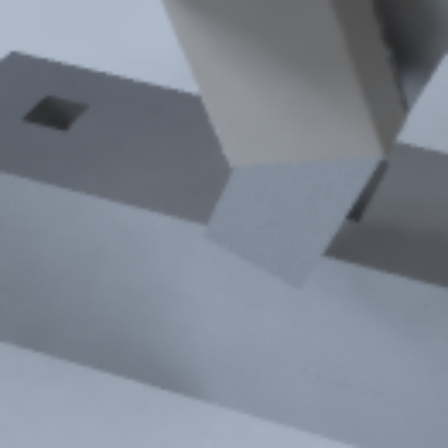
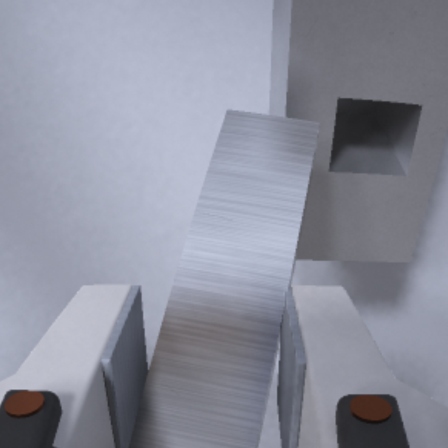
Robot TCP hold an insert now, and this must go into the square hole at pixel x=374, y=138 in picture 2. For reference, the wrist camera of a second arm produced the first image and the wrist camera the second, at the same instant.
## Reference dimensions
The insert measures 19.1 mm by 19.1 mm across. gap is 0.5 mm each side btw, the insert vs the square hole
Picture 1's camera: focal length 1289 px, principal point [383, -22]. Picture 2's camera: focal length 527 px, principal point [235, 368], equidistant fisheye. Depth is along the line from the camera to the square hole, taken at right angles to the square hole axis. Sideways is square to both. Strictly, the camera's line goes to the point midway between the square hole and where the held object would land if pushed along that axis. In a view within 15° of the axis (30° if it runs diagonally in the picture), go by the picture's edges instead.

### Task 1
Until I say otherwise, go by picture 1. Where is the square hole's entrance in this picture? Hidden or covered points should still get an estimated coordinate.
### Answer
[325, 179]
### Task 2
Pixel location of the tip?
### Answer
[274, 221]
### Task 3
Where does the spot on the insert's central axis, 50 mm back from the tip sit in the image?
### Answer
[365, 51]
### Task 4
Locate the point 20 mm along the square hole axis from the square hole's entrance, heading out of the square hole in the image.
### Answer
[330, 92]
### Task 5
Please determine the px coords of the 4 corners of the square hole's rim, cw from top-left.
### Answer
[295, 139], [390, 162], [358, 222], [257, 196]
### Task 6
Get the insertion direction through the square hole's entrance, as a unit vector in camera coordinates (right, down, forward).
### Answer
[-0.07, 0.88, 0.46]
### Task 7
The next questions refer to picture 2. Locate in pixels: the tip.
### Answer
[272, 145]
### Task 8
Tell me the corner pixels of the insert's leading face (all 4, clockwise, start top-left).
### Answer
[227, 109], [319, 122], [311, 178], [230, 165]
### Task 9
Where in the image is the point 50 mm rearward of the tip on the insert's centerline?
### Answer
[220, 358]
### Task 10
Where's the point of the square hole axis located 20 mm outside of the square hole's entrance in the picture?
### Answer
[395, 182]
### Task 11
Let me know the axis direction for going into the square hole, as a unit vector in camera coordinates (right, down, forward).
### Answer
[-0.02, -0.79, 0.61]
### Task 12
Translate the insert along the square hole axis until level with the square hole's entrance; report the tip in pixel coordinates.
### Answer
[269, 130]
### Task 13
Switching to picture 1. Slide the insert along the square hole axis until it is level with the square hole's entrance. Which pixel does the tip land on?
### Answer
[272, 256]
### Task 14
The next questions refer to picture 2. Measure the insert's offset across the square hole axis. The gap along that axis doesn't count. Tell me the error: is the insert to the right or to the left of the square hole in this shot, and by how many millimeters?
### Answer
To the left, 22.8 millimeters
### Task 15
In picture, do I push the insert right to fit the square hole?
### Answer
Yes
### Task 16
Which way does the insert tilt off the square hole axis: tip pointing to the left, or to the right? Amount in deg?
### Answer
right, 20°
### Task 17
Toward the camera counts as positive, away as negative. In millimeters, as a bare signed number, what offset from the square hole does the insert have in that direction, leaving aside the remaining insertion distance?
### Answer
10.3
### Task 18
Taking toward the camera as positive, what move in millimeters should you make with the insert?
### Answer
-10.3 mm
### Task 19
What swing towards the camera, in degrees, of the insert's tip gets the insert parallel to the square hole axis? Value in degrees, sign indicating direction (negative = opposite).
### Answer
-15
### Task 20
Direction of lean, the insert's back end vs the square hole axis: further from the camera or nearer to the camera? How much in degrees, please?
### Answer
further, 15°
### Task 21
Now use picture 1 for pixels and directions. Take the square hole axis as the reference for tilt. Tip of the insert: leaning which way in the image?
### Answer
Left
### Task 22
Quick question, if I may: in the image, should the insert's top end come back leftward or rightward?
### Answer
It should come back 15° leftward.
